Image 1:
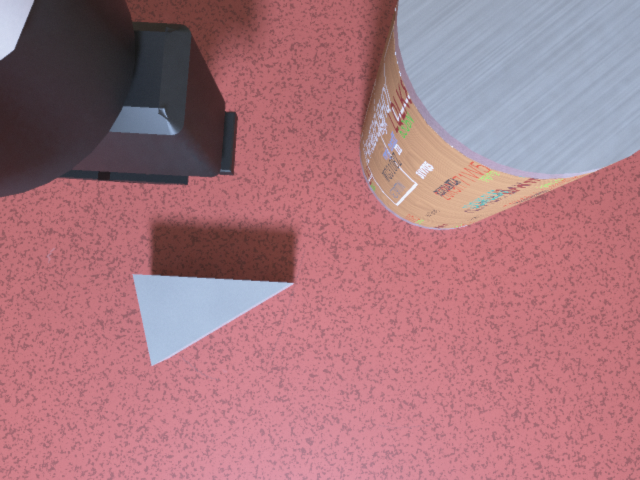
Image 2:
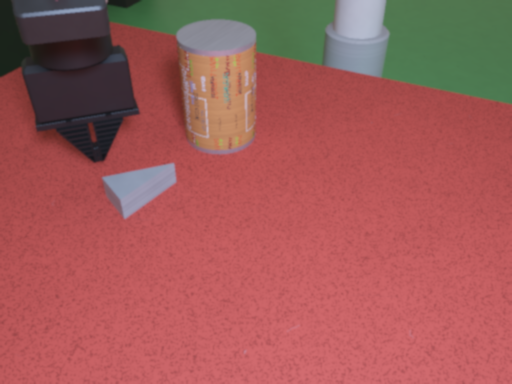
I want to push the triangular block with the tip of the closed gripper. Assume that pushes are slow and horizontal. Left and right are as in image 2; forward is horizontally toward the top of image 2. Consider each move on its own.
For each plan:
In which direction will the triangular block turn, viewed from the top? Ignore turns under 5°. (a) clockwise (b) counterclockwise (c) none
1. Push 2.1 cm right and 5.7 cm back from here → b
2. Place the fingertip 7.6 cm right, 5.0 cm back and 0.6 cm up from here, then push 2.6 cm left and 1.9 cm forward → b
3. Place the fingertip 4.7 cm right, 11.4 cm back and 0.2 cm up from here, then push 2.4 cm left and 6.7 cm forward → a
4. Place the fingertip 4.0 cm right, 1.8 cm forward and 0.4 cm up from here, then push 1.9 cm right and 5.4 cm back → a
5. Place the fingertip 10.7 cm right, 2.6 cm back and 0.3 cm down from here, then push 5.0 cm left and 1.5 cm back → b
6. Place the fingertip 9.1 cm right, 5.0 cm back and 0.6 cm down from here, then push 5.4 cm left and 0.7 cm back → a
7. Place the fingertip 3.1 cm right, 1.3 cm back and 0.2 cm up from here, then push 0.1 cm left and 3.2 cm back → b
